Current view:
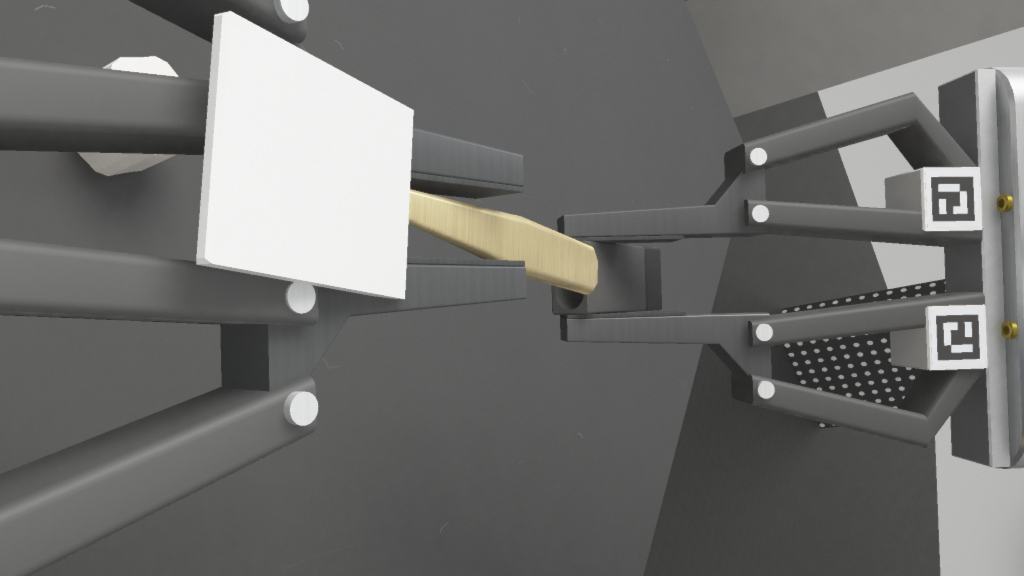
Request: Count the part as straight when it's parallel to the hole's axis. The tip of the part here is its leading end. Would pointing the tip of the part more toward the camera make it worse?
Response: No
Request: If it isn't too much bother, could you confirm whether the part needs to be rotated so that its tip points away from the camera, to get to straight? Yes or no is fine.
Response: No
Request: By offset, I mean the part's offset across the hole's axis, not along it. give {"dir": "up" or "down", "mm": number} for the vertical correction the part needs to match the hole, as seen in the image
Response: {"dir": "down", "mm": 1.6}
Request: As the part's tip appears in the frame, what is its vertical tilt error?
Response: Tip tilted down
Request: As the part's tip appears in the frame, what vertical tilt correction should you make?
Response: Tip tilted up
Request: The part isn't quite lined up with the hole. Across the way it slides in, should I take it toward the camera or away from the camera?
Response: away
